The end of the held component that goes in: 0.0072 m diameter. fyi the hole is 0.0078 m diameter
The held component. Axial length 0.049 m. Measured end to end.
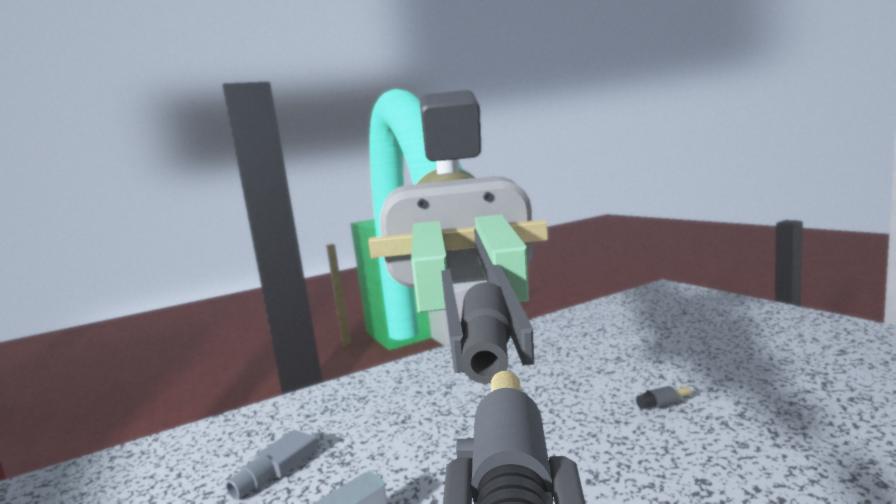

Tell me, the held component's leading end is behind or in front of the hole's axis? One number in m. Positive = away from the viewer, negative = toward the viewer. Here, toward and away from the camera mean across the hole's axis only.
0.000
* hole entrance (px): (484, 363)
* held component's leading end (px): (505, 382)
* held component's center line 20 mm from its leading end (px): (508, 434)
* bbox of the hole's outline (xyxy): [470, 350, 499, 376]
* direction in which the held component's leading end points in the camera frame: [0.09, -0.29, 0.95]
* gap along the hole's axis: 0.010 m
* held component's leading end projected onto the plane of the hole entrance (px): (504, 362)
